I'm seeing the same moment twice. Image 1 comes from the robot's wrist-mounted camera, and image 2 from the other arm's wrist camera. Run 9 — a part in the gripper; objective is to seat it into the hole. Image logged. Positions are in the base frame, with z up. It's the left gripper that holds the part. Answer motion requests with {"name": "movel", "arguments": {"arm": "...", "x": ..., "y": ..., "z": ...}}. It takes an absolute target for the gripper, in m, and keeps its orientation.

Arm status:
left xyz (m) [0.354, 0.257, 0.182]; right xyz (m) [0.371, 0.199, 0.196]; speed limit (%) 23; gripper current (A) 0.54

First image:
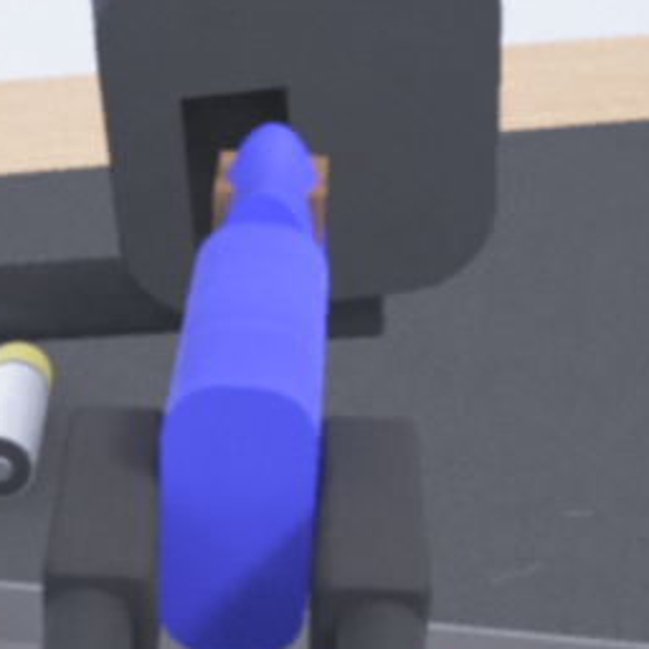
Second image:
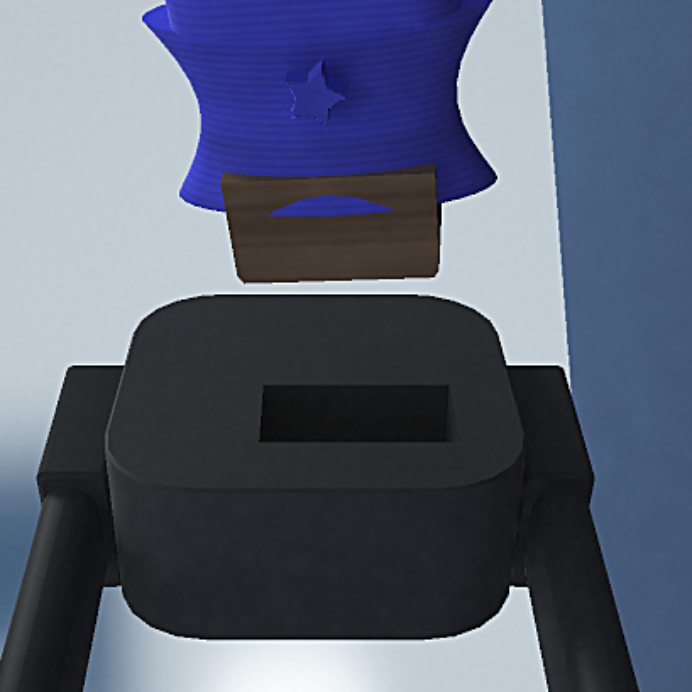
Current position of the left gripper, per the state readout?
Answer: [0.354, 0.257, 0.182]
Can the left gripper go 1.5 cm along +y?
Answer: {"name": "movel", "arguments": {"arm": "left", "x": 0.354, "y": 0.272, "z": 0.182}}
